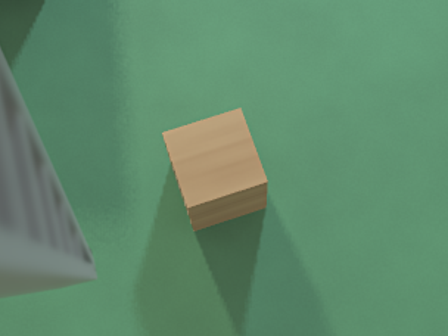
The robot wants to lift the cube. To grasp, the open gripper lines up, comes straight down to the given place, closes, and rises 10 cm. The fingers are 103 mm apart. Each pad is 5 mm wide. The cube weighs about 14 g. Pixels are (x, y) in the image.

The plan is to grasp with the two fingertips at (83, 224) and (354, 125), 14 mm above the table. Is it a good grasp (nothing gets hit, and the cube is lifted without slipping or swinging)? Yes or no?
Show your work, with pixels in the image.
Way in: clear.
The fingers overlap it by 14 mm from their tips.
Width at the pads: 27 mm
Once gripped, the pads press on it head-on.
Weight: about 14 g
Center of mass: (216, 171), 2 mm horizontally from the middle of where it's gripped
The pads can hold that.
Answer: Yes
